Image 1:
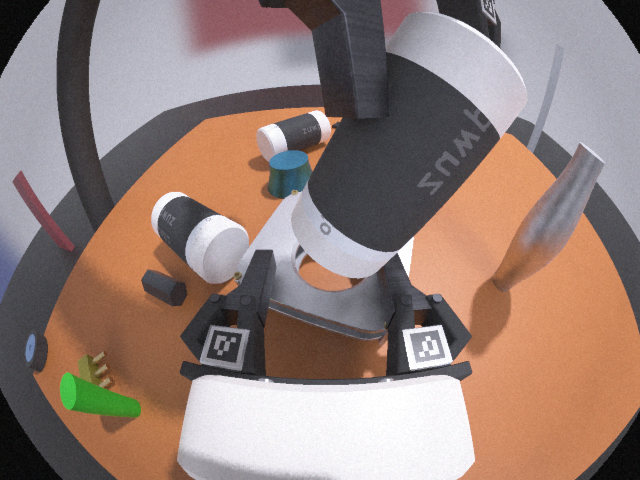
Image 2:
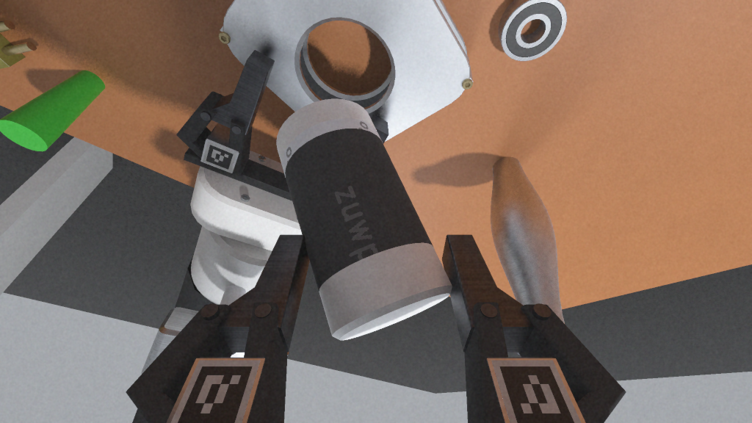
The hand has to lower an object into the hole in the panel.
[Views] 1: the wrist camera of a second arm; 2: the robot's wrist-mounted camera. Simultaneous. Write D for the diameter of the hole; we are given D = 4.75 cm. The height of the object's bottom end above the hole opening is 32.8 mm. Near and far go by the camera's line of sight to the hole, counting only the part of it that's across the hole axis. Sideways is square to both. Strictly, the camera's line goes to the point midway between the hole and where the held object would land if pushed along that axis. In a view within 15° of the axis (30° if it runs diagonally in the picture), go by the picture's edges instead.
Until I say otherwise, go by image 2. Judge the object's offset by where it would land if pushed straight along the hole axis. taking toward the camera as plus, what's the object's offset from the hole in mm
-14.5 mm

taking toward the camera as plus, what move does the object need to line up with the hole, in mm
+14.5 mm

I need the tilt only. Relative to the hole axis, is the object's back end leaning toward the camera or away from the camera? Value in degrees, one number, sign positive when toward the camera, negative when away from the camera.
-1

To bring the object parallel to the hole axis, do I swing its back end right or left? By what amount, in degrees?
28° left

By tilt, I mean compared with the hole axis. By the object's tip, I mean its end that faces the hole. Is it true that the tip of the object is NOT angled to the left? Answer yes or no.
no

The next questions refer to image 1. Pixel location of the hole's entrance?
(333, 253)

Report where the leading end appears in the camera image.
(338, 235)

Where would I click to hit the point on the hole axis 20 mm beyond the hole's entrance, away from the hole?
(333, 231)

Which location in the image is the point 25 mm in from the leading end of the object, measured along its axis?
(369, 194)

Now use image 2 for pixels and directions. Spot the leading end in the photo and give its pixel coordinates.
(324, 135)

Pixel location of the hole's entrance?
(344, 73)

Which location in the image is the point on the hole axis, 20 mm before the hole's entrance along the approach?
(338, 95)

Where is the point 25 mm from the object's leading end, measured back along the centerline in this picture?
(340, 176)

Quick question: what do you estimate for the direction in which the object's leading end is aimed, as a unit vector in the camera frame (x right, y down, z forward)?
[-0.35, -0.84, 0.41]

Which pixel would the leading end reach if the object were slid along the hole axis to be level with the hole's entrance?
(336, 96)

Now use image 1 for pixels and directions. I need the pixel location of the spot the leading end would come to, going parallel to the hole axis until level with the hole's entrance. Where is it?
(337, 274)

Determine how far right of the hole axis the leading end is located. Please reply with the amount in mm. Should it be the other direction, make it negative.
2.4

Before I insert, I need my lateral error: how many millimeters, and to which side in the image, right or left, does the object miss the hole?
2.4 mm, right

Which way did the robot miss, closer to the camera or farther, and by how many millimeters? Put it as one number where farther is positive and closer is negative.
-14.3 mm

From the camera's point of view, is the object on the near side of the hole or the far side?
The near side.

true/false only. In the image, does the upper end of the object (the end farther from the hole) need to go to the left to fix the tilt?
true

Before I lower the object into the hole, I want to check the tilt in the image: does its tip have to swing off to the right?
Yes

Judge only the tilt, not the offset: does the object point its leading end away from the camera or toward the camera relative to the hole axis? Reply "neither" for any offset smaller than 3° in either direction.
toward

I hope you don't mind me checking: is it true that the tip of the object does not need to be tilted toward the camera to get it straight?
Yes
